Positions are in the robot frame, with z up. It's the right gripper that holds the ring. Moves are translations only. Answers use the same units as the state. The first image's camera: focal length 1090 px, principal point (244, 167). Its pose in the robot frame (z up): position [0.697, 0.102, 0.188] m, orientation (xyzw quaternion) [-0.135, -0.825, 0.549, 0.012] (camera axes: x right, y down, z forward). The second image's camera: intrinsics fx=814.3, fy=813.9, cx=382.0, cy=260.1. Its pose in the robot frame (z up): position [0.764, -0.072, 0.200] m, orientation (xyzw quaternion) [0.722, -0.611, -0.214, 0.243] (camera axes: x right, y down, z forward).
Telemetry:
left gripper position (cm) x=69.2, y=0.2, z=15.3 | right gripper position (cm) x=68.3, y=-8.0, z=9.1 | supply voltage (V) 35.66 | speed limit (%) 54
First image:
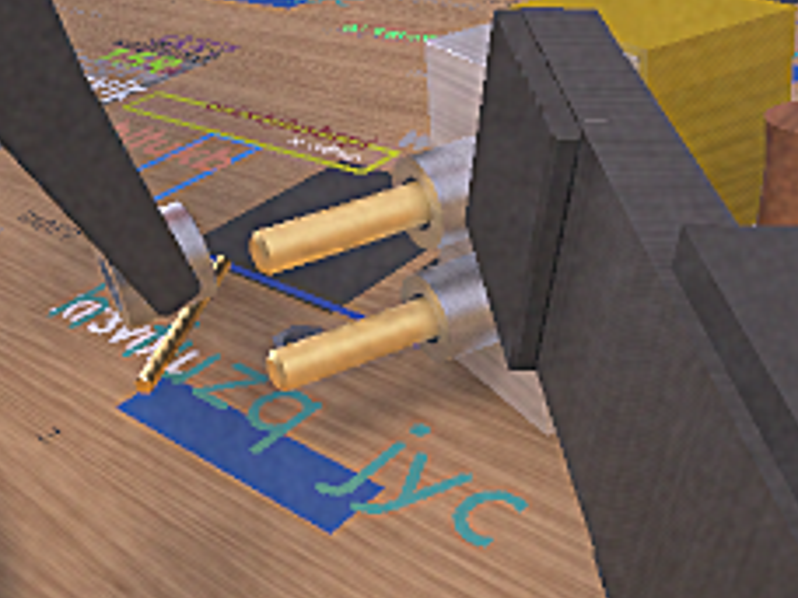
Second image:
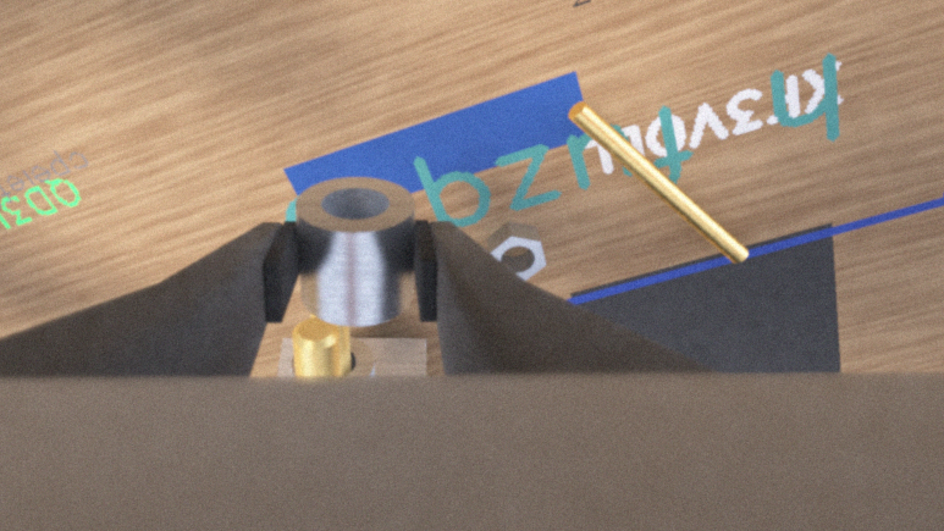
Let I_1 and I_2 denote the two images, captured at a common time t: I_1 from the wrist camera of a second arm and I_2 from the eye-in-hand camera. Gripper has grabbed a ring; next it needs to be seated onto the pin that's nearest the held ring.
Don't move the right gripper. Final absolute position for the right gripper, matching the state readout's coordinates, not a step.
x=68.3, y=-8.0, z=9.1

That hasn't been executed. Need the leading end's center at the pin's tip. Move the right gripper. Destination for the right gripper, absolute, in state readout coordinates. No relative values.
x=67.3, y=-7.4, z=9.0
